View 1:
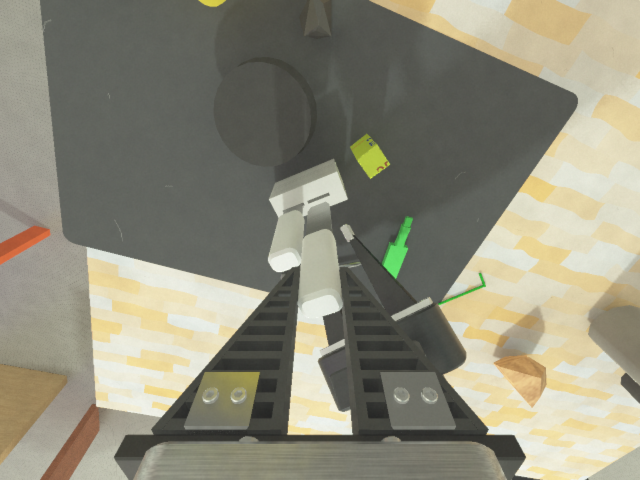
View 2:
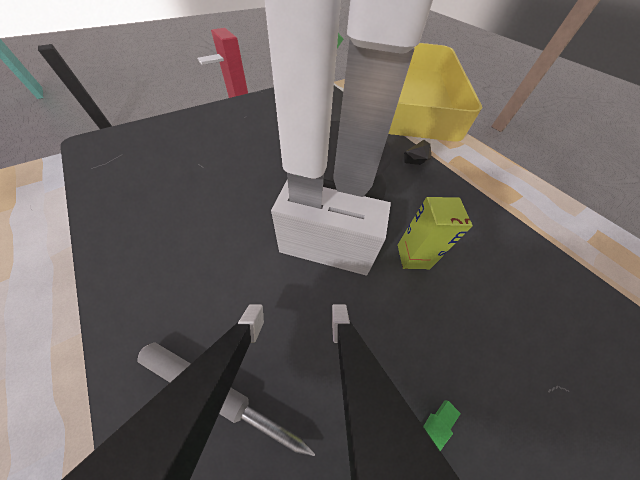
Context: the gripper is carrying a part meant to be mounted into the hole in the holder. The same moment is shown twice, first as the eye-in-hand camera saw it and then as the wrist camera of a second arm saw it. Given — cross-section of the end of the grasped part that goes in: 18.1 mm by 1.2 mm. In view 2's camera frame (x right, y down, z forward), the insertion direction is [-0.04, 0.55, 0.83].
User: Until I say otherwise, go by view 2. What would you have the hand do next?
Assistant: It's lined up and straight, so guide it straight in.
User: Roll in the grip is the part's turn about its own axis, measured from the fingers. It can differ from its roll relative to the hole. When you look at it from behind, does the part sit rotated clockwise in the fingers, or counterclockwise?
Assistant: counterclockwise
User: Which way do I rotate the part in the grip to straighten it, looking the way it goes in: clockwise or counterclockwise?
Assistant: clockwise
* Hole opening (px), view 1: (318, 198)
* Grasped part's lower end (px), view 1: (318, 204)
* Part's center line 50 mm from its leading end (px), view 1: (319, 234)
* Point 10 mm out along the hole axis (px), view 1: (318, 202)
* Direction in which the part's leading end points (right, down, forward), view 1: [-0.01, -0.49, 0.87]
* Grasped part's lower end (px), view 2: (350, 193)
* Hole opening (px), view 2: (346, 213)
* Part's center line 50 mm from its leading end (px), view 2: (374, 77)
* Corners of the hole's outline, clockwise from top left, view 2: (329, 206), (365, 215), (364, 219), (327, 210)
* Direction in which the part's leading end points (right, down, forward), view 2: [-0.04, 0.55, 0.83]
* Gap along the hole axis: 1.43 cm
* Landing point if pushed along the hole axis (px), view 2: (346, 212)
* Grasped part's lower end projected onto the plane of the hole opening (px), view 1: (318, 198)
